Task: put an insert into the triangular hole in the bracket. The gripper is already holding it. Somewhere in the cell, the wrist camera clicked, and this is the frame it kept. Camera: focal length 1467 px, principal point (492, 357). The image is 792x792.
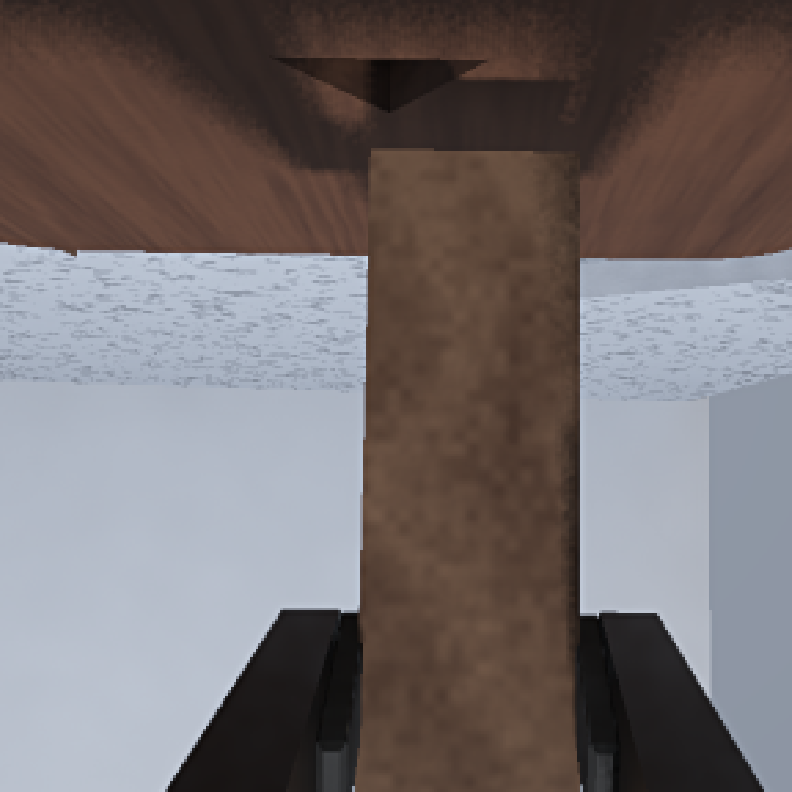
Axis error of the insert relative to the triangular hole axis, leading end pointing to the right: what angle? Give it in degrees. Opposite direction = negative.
0.0
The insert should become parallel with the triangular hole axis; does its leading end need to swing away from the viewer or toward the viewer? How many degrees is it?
2.5° toward
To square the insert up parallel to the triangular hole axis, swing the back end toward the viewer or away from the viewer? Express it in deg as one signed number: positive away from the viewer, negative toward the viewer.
2.5
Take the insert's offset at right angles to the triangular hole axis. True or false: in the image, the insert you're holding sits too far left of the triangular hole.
False
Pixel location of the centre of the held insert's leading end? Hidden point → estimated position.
(475, 168)
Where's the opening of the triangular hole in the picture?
(383, 78)
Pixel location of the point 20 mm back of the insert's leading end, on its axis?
(472, 411)
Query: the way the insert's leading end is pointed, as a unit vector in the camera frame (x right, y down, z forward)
[0.01, -0.99, 0.17]
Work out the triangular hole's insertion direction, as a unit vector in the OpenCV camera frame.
[0.01, -0.99, 0.12]
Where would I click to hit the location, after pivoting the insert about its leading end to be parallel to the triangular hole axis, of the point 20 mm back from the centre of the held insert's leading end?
(472, 412)
